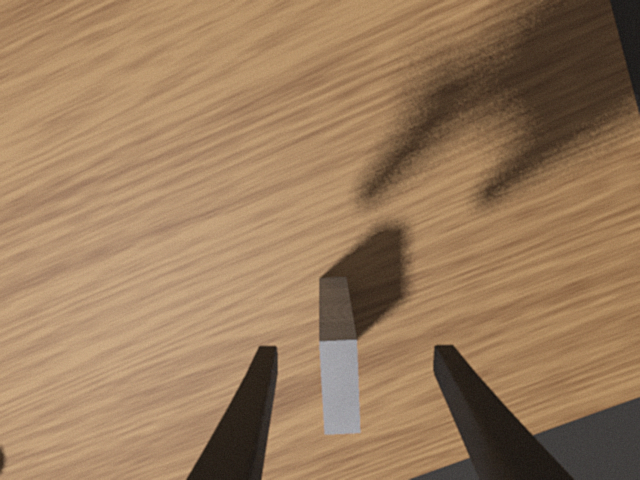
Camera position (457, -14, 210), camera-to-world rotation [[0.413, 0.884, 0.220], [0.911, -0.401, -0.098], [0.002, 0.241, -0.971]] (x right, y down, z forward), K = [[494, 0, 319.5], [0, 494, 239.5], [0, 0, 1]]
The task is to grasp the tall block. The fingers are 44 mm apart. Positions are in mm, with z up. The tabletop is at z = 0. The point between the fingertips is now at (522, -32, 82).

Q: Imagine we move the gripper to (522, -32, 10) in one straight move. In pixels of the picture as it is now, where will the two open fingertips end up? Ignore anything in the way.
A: (291, 278) and (395, 277)

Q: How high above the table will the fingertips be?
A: 10 mm

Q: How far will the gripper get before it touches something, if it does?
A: All the way
